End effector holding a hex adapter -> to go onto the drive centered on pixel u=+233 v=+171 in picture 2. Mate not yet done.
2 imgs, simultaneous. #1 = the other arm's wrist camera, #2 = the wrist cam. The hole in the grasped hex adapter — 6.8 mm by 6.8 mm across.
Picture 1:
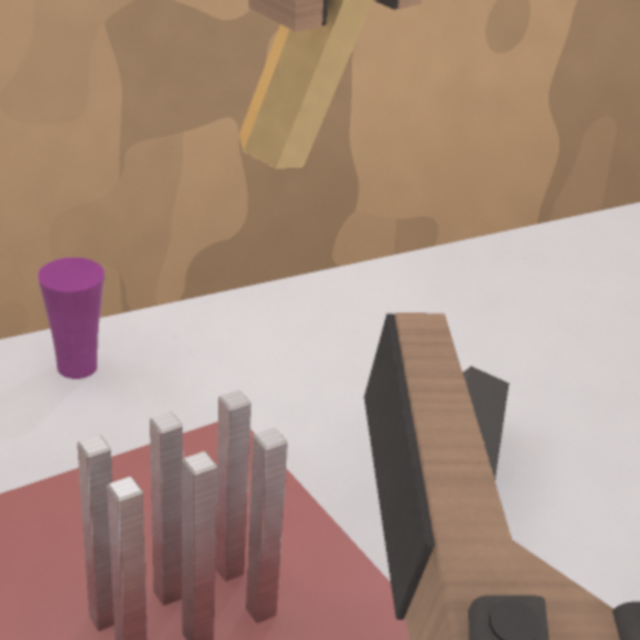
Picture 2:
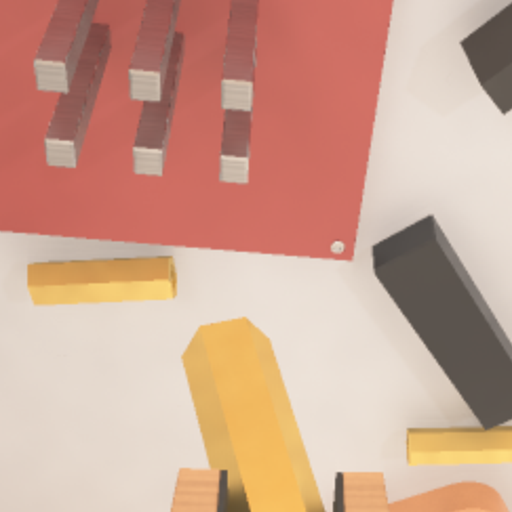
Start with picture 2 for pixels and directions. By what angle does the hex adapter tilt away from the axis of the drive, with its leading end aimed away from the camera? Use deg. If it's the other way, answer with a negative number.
-8
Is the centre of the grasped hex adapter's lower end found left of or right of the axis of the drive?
Right
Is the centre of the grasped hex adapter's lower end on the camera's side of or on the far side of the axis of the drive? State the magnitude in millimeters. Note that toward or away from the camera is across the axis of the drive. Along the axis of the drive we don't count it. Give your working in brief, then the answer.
Picture 2: leading end at (225, 346), drive at (233, 171)
Picture 1: leading end at (270, 151), drive at (270, 436)
Let g be the gap along the axis, d the offset away from picture 2's camera, and s the offset to the right in picture 2
s ≈ 1.2 mm
In picture 2 it looks 28.0 mm out along the axis: 0.5 g + 0.86 d = 28.0
In picture 1 it looks 59.2 mm out along the axis: 0.78 g - 0.54 d + 0.32 s = 59.2
Solving: g = 69.8 mm, d = -8.0 mm
Answer: 8.0 mm to the camera's side
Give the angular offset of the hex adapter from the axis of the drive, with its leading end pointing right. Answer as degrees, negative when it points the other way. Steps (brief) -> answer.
Leading end at (225, 346)
30 mm back along its center line: (267, 492)
If it were straight, that would be at (214, 477)
The difference has a component of 55.0 px right
At about 6.63 px/mm, that's 55.0 / 6.63 = 8.3 mm
Its back end leans asin(8.3 / 30) = 16° that way, so its leading end points left
Answer: -16
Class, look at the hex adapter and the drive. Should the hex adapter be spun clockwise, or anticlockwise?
clockwise
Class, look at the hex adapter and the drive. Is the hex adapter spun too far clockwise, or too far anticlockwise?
anticlockwise
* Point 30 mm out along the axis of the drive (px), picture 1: (276, 332)
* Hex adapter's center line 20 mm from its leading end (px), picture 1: (305, 64)
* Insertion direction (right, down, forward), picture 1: [0.00, 0.81, 0.58]
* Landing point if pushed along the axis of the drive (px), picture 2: (242, 137)
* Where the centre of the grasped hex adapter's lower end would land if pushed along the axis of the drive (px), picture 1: (258, 416)
